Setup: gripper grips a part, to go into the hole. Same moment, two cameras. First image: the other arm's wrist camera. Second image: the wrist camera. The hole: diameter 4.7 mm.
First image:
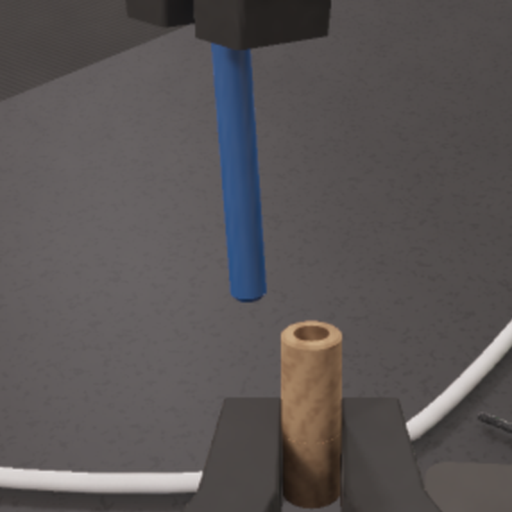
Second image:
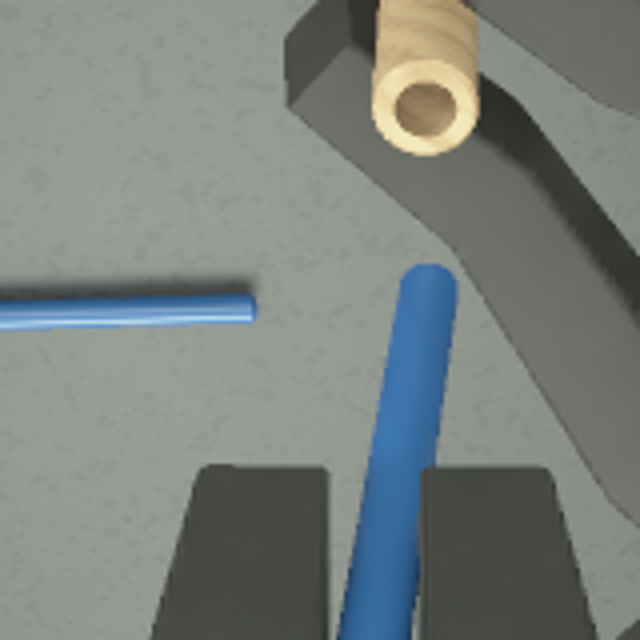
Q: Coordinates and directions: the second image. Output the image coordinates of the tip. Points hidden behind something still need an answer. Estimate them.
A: x=430, y=283

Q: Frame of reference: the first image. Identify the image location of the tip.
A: x=249, y=298

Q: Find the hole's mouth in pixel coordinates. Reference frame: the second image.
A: x=425, y=109

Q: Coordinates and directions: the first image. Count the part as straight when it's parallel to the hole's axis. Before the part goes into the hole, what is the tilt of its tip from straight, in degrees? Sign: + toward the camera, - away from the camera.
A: +3°

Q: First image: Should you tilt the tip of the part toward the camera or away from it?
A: away

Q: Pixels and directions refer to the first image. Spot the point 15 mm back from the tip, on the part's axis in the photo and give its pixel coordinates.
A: x=240, y=176

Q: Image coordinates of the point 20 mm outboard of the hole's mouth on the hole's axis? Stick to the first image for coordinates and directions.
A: x=311, y=183

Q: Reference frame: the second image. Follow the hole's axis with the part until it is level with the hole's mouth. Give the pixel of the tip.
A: x=431, y=229

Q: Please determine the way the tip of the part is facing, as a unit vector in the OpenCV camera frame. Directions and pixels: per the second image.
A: [0.11, -0.46, 0.88]

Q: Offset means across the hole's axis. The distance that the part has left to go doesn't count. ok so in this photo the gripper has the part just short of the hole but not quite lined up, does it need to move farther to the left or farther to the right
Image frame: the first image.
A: farther to the right

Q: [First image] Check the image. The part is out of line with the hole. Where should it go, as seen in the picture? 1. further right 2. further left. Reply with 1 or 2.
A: 1

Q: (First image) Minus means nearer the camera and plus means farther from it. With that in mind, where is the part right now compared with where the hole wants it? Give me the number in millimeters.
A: -7 mm

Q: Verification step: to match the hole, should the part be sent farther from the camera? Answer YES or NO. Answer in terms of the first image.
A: YES

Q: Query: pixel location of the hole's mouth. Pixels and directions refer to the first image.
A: x=311, y=333

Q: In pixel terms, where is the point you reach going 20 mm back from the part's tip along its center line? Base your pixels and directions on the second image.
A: x=405, y=439

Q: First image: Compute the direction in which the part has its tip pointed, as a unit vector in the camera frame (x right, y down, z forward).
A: [0.05, 0.94, 0.34]

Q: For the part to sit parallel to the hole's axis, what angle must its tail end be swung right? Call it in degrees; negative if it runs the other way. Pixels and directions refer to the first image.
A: +3

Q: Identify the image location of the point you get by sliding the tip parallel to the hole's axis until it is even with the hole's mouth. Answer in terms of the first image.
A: x=250, y=358

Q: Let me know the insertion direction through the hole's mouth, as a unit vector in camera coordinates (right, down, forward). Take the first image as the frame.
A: [0.00, 0.92, 0.39]

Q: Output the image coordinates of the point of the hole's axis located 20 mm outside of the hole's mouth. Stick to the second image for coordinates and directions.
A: x=422, y=244
